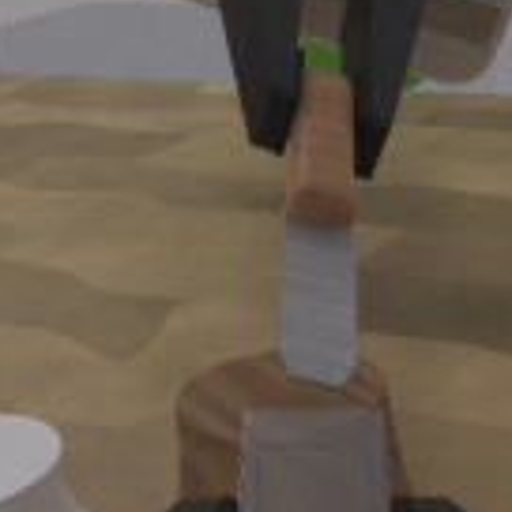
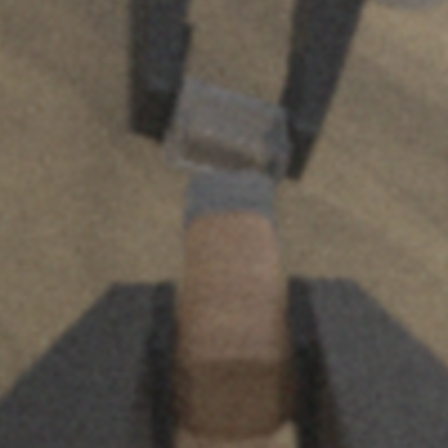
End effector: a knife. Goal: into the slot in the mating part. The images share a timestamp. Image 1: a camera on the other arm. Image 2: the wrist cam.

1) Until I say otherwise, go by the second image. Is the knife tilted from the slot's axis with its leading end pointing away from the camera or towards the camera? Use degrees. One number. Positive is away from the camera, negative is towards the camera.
6

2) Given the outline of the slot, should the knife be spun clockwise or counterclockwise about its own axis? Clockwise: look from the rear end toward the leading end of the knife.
Clockwise

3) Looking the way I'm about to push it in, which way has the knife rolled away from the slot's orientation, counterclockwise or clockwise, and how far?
Counterclockwise, 18°.

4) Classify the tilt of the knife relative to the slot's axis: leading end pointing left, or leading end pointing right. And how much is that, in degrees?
0 deg

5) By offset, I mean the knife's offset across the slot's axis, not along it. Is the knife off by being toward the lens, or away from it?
Toward the lens, 1.9 mm.

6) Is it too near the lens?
Yes
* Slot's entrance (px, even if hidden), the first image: (313, 432)
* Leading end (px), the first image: (314, 382)
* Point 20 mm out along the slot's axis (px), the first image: (313, 373)
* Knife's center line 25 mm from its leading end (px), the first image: (316, 305)
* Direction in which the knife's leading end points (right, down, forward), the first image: [-0.01, 0.70, -0.71]
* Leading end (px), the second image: (228, 173)
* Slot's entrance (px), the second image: (227, 162)
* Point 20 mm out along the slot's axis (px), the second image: (226, 194)
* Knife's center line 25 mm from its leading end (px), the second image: (229, 203)
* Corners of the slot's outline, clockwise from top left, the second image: (186, 139), (273, 164), (266, 185), (180, 160)
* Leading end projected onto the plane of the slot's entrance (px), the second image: (228, 153)
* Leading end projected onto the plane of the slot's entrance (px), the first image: (315, 423)

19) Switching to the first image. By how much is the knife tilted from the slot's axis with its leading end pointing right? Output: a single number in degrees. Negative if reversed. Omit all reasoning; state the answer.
-1

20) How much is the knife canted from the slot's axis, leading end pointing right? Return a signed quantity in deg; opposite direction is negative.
-1
